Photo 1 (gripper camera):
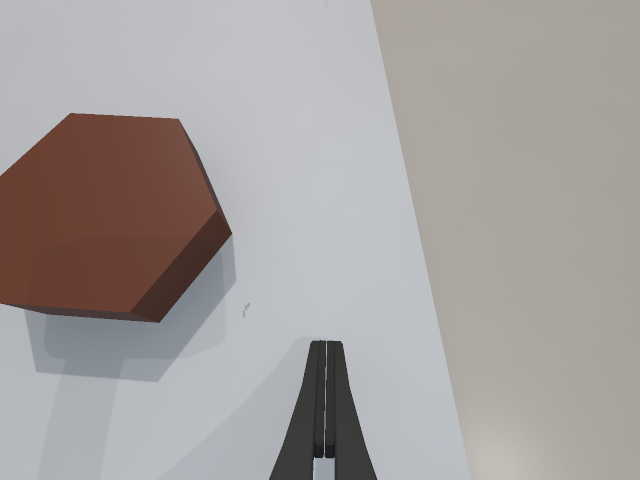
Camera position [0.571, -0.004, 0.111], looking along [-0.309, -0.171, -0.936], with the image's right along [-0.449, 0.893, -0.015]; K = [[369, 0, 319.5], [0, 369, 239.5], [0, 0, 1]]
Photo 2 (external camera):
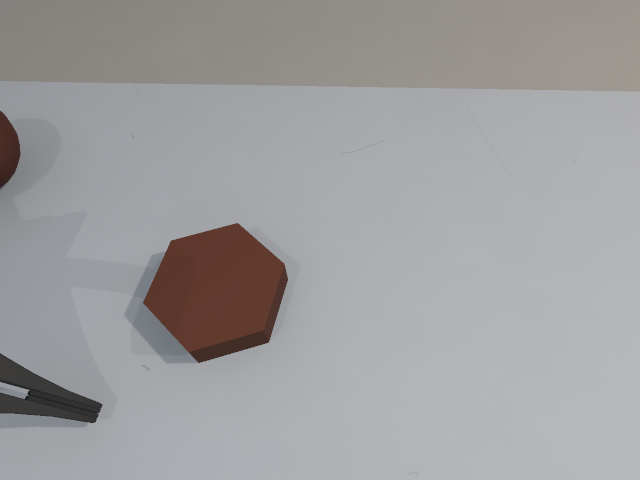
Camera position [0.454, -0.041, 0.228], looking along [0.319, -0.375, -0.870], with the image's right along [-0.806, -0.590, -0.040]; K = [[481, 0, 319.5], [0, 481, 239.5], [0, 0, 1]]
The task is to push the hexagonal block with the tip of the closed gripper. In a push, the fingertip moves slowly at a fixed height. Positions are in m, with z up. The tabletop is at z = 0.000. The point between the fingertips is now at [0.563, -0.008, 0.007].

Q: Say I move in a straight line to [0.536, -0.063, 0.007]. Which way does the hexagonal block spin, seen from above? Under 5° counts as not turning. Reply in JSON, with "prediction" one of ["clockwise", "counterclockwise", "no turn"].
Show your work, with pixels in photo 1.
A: The push goes from [326, 346] to [208, 188].
In photo 1, it goes mostly up.
The center of mass is at [113, 215]. Projected to the push's height, it's at [117, 218].
The push's line passes right of the center of mass.
Pushing up, right of the center of mass, turns it counterclockwise.
Answer: {"prediction": "counterclockwise"}

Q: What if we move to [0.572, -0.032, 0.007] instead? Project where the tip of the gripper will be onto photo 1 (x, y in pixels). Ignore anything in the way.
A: [235, 333]
